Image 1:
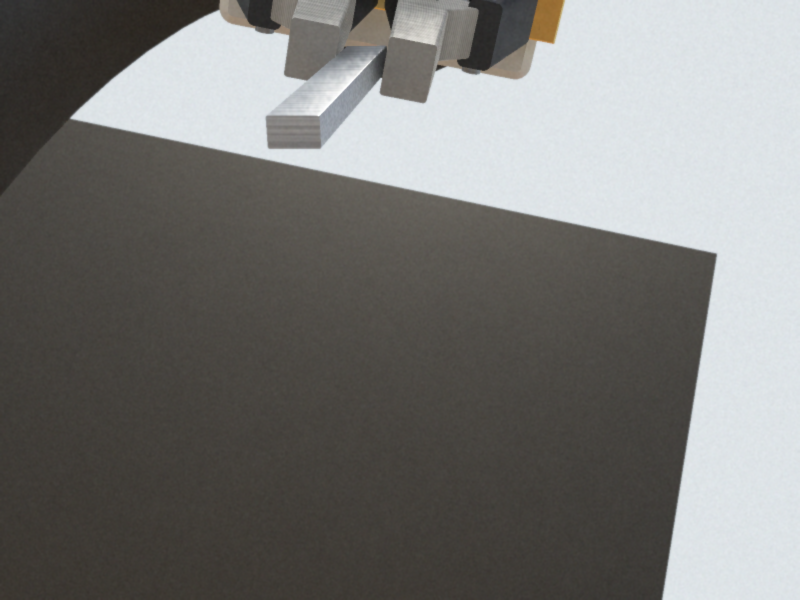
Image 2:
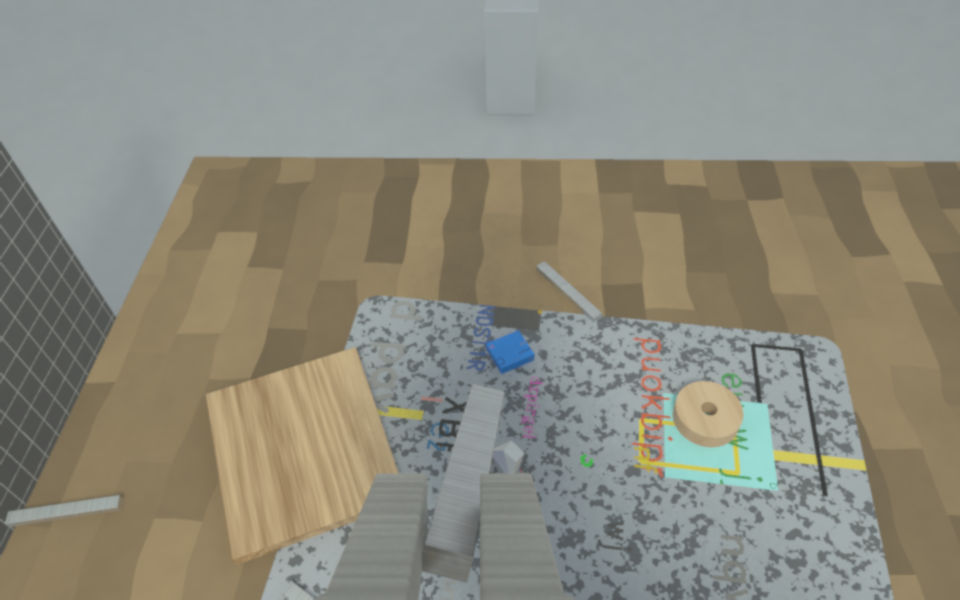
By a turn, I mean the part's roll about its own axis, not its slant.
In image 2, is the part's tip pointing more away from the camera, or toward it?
away
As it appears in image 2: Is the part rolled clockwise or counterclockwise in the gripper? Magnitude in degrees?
12.4 degrees clockwise
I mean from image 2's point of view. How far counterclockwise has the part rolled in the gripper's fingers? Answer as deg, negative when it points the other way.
-12.4
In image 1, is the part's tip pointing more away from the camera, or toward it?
toward
